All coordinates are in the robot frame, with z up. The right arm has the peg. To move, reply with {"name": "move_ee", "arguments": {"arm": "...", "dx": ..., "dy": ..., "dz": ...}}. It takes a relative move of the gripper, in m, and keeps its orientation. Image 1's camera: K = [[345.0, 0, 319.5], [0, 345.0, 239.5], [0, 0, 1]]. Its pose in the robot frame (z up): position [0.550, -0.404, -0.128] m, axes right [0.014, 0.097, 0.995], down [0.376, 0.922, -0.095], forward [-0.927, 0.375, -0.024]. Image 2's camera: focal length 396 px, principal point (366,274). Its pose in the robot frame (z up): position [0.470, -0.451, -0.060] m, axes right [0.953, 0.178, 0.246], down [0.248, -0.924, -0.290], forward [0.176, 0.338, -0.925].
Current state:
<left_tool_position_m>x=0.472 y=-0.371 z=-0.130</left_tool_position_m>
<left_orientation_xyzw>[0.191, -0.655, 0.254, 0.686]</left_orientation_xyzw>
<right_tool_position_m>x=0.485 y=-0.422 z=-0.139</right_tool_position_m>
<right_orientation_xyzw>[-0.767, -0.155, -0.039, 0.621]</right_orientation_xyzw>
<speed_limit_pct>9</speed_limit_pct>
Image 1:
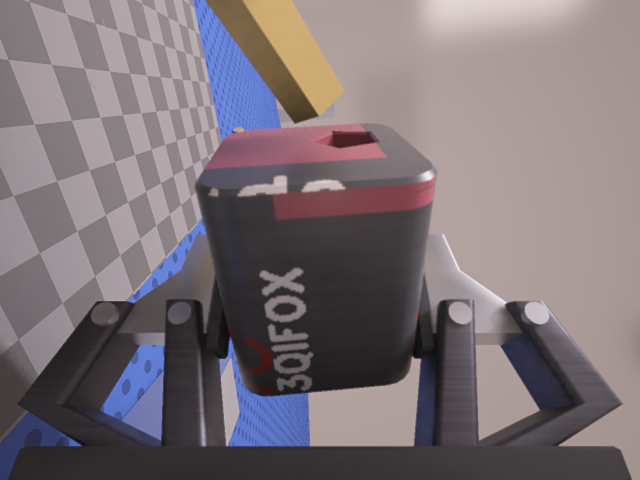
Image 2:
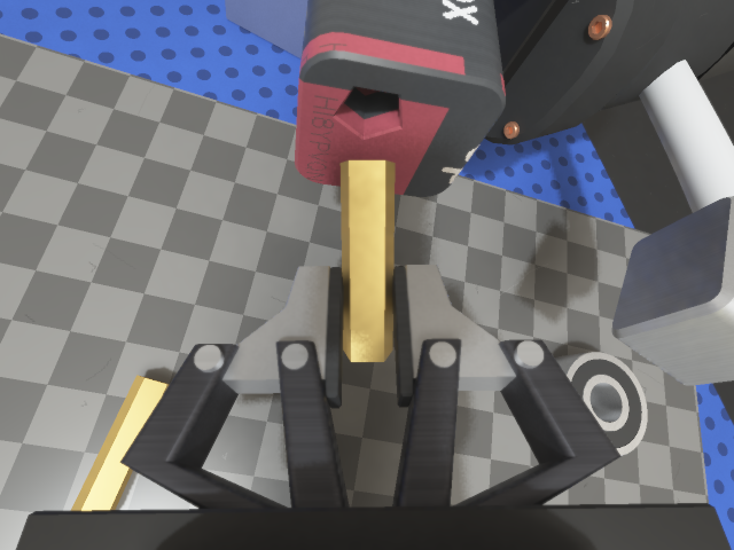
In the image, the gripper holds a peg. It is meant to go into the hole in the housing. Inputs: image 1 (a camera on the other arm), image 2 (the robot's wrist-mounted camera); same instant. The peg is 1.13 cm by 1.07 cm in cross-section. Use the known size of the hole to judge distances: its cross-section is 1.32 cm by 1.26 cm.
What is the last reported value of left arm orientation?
[0.191, -0.655, 0.254, 0.686]

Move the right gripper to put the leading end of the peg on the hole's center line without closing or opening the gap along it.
{"name": "move_ee", "arguments": {"arm": "right", "dx": -0.001, "dy": 0.000, "dz": 0.005}}

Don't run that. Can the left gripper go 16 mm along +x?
{"name": "move_ee", "arguments": {"arm": "left", "dx": 0.016, "dy": 0.000, "dz": 0.000}}
